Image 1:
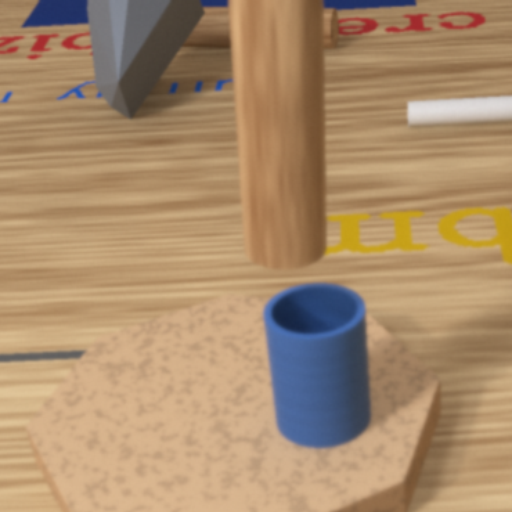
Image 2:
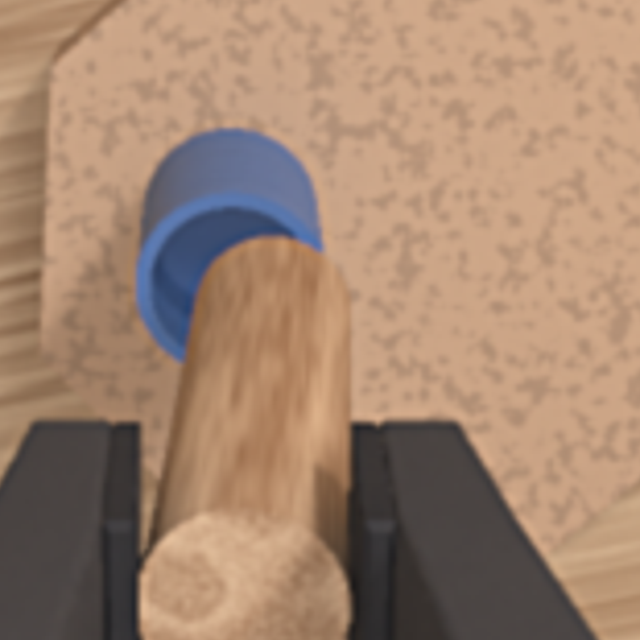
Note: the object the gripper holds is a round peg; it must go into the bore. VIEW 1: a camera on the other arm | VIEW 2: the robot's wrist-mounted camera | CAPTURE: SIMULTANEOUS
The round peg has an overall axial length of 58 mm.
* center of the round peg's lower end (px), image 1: (285, 248)
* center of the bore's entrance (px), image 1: (314, 309)
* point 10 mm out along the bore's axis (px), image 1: (309, 259)
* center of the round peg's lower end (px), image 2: (273, 312)
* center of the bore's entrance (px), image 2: (231, 285)
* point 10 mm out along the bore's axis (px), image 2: (232, 321)
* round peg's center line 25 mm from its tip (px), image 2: (262, 417)
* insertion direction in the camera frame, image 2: [0.00, -0.28, 0.96]
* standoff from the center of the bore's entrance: 13 mm
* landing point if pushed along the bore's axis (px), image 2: (270, 266)
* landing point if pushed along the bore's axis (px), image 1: (292, 314)
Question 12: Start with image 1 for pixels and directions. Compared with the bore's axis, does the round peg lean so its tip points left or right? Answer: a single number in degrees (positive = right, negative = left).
-3
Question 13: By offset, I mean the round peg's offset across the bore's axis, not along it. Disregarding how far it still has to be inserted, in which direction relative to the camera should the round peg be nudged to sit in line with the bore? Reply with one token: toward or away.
away
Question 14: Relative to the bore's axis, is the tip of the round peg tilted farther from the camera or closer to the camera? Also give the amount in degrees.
1° farther
